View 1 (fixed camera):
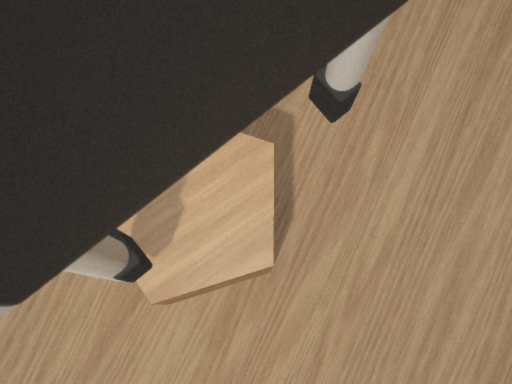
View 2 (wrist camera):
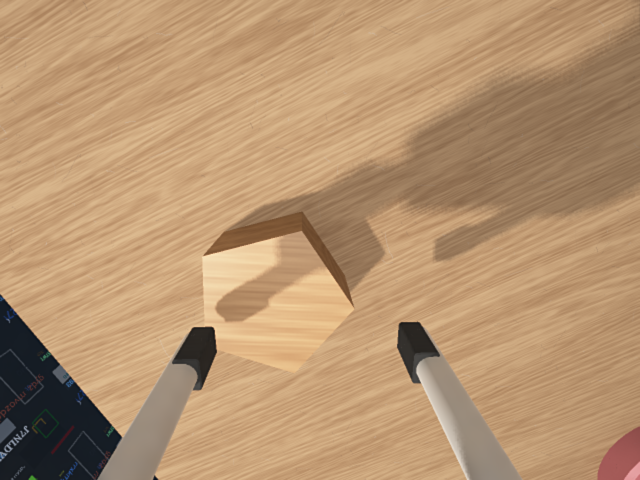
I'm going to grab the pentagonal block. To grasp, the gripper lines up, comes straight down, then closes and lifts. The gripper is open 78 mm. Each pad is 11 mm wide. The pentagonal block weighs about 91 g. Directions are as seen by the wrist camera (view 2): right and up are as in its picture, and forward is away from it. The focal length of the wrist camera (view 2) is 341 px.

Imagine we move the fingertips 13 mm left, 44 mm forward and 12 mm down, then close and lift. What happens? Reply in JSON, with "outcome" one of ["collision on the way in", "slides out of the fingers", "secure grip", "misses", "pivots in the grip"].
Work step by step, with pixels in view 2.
Open fingertips: (216, 339) and (356, 335)
Their height above the table: 20 mm
Way in: clear.
The fingers overlap it by 22 mm from their tips.
They meet a corner or a slope.
That's too steep for friction to hold.
Answer: {"outcome": "slides out of the fingers"}

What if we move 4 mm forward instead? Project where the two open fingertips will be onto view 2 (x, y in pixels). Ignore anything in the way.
(219, 337) and (395, 332)

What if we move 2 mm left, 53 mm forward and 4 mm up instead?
(240, 306) and (374, 303)

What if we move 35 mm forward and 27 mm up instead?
(236, 268) and (382, 266)

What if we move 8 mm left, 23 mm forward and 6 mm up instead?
(213, 314) and (370, 311)
